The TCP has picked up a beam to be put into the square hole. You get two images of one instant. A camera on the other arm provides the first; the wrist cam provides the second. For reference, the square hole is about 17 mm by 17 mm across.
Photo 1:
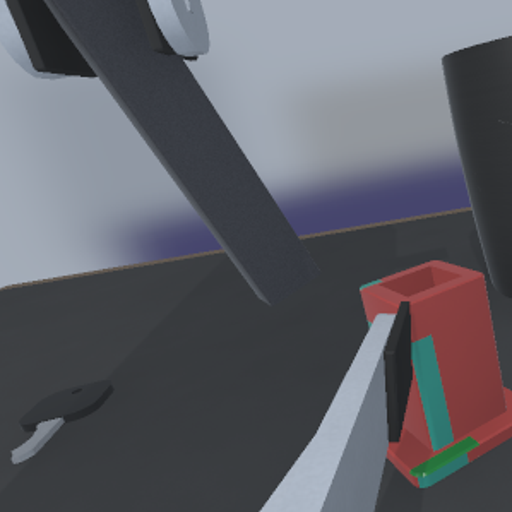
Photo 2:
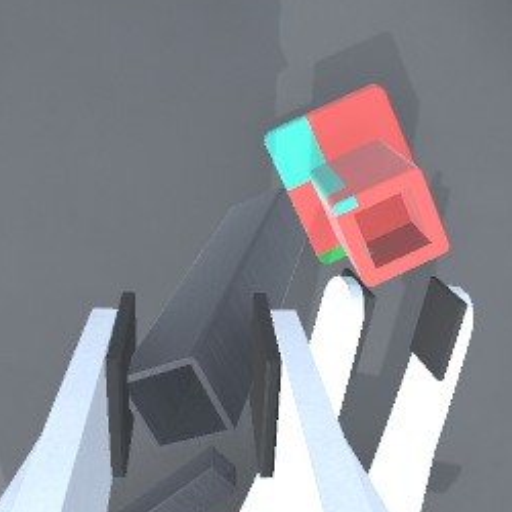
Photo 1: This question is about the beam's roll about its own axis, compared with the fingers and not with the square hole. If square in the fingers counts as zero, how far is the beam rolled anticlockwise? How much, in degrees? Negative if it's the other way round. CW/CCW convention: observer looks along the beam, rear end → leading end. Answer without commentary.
28

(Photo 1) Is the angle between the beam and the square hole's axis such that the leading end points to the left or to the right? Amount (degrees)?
Right, 16 degrees

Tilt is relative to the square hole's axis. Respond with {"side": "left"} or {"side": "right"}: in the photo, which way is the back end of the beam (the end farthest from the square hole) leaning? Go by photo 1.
{"side": "left"}

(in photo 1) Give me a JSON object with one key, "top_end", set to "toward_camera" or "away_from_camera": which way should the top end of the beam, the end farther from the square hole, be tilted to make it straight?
{"top_end": "away_from_camera"}
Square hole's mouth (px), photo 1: x=419, y=280
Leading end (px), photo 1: x=289, y=285
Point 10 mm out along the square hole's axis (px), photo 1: x=412, y=244
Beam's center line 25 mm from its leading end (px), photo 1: x=233, y=203
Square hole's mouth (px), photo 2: x=393, y=228
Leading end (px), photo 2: x=268, y=222
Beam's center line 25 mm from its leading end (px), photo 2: x=248, y=263
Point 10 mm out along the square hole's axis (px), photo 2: x=403, y=240
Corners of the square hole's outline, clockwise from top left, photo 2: x=353, y=214, x=410, y=187, x=431, y=243, x=375, y=269
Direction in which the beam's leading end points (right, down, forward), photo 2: [0.28, -0.41, 0.87]
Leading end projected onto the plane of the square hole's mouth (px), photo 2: x=267, y=217
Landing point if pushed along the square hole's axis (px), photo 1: x=295, y=303
